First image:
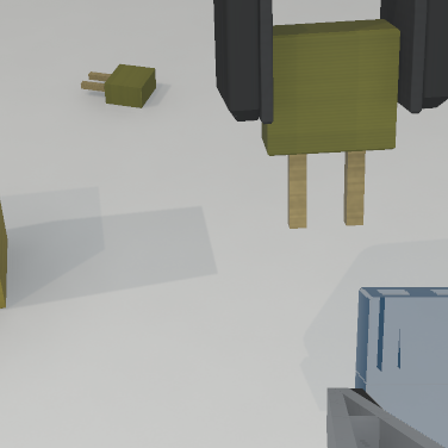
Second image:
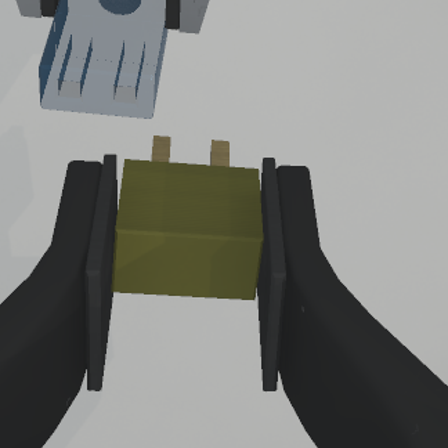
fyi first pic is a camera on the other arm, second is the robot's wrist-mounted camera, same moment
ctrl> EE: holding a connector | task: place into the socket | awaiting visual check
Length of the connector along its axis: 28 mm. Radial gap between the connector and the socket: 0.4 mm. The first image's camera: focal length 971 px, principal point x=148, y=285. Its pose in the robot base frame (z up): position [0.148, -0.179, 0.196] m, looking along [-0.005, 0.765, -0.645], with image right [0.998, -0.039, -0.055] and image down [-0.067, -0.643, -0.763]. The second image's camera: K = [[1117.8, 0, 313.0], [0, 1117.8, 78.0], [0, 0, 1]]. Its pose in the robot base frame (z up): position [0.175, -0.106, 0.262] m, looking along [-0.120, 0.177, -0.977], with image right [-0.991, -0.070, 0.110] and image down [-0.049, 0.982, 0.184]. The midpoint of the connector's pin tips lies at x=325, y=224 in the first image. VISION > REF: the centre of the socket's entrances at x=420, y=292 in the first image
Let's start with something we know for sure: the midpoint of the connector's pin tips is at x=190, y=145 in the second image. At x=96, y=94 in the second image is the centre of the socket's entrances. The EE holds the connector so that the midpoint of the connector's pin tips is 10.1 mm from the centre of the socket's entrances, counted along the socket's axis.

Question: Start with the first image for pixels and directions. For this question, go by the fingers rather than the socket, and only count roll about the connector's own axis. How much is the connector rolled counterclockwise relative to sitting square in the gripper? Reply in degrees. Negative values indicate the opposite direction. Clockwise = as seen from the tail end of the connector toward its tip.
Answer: -3
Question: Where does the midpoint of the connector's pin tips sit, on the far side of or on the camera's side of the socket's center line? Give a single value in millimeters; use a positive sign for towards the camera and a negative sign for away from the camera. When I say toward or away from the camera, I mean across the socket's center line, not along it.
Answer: 4
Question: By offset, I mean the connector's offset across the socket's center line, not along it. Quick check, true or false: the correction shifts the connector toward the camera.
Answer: False
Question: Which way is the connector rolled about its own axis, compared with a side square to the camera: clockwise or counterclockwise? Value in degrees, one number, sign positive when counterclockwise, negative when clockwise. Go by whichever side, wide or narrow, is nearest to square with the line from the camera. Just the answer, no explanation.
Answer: 9
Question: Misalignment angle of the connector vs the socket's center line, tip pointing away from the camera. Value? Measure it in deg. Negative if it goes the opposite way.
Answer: 13
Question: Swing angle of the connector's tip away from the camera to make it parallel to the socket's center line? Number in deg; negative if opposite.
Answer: -13
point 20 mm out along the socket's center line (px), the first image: x=428, y=154
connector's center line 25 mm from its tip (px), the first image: x=327, y=46
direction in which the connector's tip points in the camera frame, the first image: [0.06, 0.92, 0.40]
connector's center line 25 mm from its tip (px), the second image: x=187, y=254
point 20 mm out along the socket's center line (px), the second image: x=72, y=193
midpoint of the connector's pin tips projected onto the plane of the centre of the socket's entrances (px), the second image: x=197, y=97
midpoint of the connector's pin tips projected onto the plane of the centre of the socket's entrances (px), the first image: x=322, y=293
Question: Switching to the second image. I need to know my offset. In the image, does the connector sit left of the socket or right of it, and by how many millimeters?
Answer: Right of it, 14 mm
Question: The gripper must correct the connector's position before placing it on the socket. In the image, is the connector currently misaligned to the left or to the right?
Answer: To the right
